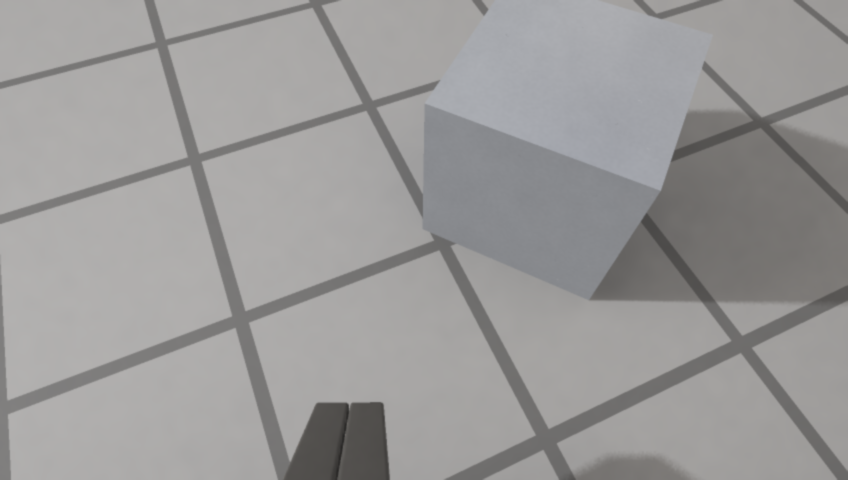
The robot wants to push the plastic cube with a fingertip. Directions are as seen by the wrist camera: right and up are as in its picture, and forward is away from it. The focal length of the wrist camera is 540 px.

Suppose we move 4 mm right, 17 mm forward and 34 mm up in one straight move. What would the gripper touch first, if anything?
Nothing

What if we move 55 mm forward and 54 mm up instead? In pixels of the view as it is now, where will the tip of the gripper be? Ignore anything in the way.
[380, 152]

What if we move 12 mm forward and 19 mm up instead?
[360, 313]
